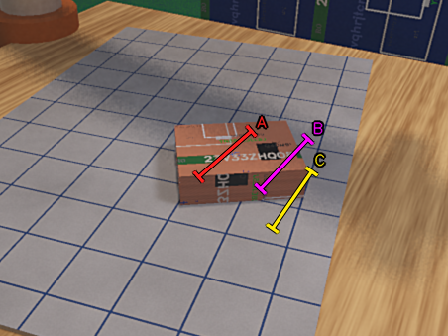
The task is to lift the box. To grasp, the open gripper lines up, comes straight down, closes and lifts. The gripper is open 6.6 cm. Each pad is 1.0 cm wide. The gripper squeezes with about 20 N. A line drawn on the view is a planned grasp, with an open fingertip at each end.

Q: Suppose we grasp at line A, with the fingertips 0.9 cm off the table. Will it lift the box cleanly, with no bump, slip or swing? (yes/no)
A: no
